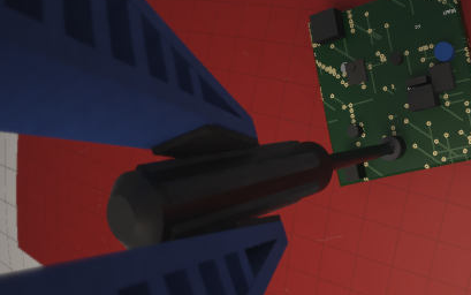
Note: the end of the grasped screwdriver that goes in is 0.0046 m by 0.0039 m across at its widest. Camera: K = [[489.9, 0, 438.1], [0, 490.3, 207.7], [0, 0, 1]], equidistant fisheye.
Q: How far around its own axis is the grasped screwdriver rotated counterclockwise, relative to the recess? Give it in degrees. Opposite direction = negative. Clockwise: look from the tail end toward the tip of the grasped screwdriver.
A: 6
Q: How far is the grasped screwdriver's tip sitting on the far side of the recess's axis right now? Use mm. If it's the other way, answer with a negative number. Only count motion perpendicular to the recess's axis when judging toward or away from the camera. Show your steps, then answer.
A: Tip at [386, 149], recess at [388, 148]
Gap along the axis ≈ 4.0 mm
Pushed straight in, it lands at [390, 148]
Its miss has a component of 1.3 px to the near side
Scale that way ≈ 2.66 px/mm
Offset = 1.3 / 2.66 = 0.5 mm
Answer: -0.5
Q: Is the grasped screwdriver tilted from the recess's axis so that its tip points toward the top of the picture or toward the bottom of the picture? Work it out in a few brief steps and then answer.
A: Tip at [386, 149]
50 mm back along its center line: [316, 165]
If it were straight, that would be at [314, 158]
The difference has a component of 7.6 px toward the bottom of the picture
At about 4.0 px/mm, that's 7.6 / 4.0 = 1.9 mm
Its tail end leans asin(1.9 / 50) = 2° that way, so its tip points toward the top of the picture
Answer: Up
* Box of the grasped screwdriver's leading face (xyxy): [380, 143, 391, 155]
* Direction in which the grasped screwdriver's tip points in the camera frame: [0.25, -0.19, 0.95]
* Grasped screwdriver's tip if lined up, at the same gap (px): [384, 148]
